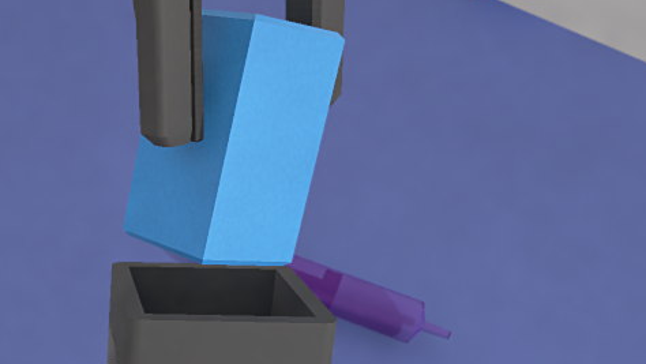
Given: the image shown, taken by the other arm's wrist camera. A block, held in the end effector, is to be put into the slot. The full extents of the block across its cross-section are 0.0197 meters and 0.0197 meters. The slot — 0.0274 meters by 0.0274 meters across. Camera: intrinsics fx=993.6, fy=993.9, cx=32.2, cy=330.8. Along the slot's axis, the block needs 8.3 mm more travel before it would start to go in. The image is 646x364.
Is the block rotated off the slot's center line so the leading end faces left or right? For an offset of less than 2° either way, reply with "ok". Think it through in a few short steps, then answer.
Leading end at [204, 250]
30 mm back along its center line: [245, 63]
If it were straight, that would be at [220, 61]
The difference has a component of 24.8 px right
At about 6.57 px/mm, that's 24.8 / 6.57 = 3.8 mm
Its rear end leans asin(3.8 / 30) = 7° that way, so its leading end points left
Answer: left

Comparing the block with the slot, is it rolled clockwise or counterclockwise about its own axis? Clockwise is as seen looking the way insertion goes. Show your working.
Across its leading end, its midline runs from [169, 237] to [243, 265]
Matched to the slot, that would run from [195, 240] to [214, 262]
So it's rolled about 33° counterclockwise
Answer: counterclockwise

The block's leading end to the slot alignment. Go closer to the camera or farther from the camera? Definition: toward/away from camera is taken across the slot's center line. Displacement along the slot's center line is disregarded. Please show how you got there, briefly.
Leading end at [204, 250], slot at [215, 289]
Gap along the axis ≈ 8.3 mm
Pushed straight in, it lands at [200, 299]
Its miss has a component of 10.4 px closer to the camera
Scale that way ≈ 1.73 px/mm
Offset = 10.4 / 1.73 = 6.0 mm
Answer: farther

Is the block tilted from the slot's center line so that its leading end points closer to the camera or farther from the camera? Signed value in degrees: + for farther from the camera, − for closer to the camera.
-5
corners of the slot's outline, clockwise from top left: [128, 266], [276, 269], [316, 317], [144, 313]
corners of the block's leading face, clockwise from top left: [129, 235], [207, 239], [281, 266], [201, 264]
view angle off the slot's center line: 73°
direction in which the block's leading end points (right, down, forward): [-0.16, 0.95, 0.27]
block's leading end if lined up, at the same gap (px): [219, 242]
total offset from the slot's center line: 6.4 mm
